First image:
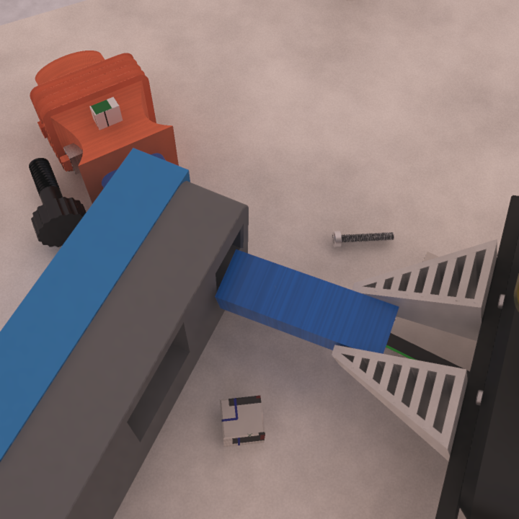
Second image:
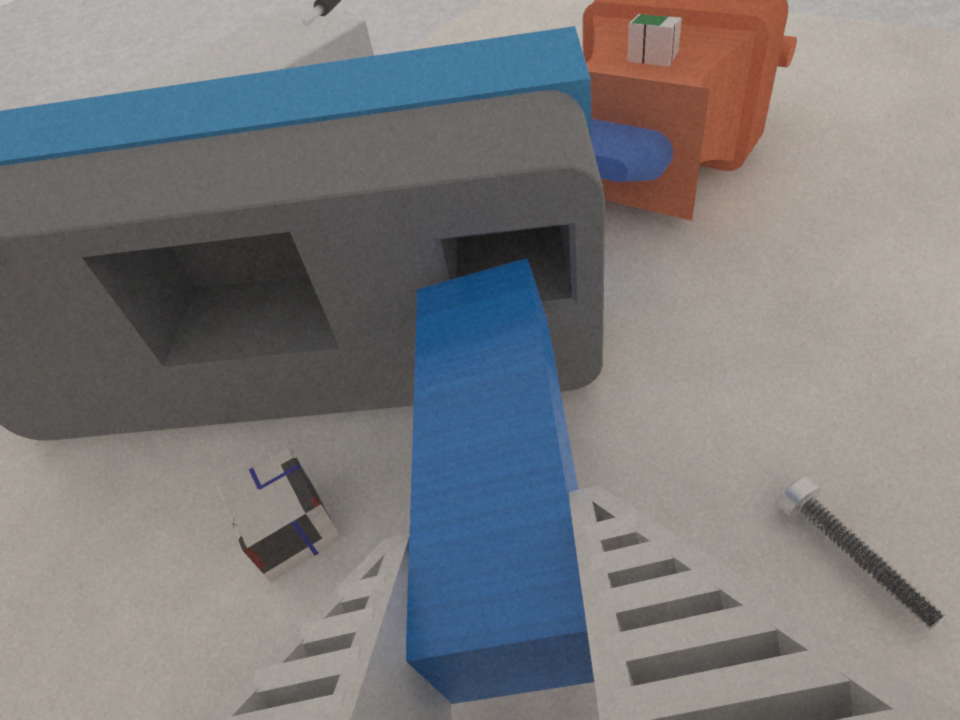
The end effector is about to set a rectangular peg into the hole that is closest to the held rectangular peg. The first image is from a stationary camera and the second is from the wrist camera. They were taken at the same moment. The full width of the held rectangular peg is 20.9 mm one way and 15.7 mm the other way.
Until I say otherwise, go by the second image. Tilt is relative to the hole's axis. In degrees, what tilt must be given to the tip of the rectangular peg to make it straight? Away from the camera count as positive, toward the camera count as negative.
-3°
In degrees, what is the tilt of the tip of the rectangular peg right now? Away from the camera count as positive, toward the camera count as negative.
+3°
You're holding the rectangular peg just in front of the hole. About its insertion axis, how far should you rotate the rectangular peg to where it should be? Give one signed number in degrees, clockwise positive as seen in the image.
+10°
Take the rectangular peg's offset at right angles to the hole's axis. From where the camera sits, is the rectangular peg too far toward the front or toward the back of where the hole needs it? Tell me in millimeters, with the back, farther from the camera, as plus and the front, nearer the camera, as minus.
+6.1 mm
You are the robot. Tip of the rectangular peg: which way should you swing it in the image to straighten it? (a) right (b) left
a
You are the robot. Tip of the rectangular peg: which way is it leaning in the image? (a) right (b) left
b
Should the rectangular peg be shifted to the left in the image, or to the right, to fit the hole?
It should be shifted to the right.
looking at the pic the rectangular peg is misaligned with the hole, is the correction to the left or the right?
to the right
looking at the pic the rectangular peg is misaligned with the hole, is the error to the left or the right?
to the left
